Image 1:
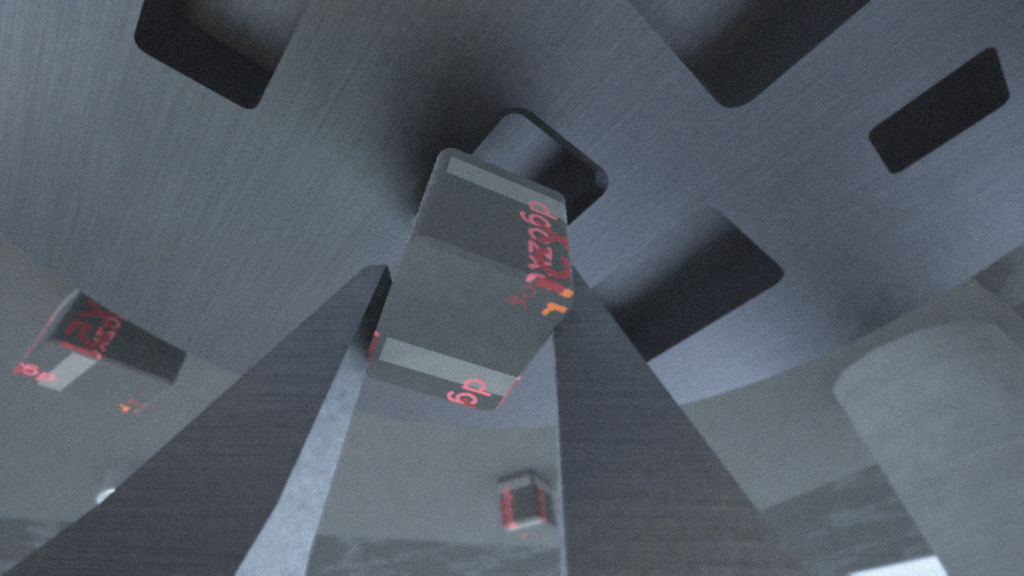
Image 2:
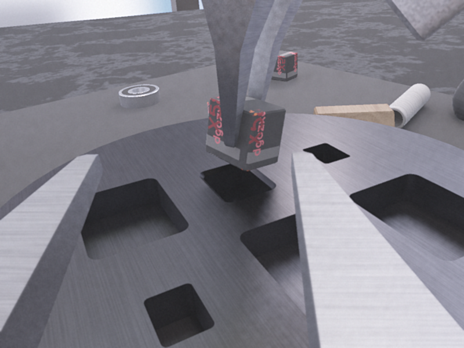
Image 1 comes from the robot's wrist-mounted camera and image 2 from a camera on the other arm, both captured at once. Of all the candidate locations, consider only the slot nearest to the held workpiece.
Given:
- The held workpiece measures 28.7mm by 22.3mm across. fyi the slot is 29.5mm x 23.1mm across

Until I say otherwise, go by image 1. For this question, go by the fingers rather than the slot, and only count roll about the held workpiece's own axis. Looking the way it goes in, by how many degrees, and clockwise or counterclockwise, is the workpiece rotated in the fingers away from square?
It's rotated 26° clockwise away from square.

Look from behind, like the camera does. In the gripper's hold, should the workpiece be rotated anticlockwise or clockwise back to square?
It should be rotated anticlockwise by 26 degrees.

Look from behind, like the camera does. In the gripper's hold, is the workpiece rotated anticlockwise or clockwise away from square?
It's rotated clockwise by 26 degrees.

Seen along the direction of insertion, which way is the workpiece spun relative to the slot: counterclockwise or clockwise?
It's spun counterclockwise.

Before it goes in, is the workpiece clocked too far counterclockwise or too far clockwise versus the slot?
counterclockwise

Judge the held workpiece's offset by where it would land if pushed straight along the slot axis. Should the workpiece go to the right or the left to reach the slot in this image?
The right

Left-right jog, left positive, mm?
-6.7 mm

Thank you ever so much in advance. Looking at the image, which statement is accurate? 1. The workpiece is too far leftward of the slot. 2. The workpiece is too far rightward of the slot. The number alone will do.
1

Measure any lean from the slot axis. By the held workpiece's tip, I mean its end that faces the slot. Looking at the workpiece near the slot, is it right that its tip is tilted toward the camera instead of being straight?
No

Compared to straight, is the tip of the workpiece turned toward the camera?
No

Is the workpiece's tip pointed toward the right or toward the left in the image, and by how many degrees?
Toward the right, 8°

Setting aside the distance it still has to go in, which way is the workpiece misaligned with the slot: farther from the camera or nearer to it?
Nearer

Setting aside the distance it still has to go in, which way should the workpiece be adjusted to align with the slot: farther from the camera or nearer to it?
Farther

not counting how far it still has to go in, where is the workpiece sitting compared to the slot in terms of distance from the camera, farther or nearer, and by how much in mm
nearer, 0.7 mm
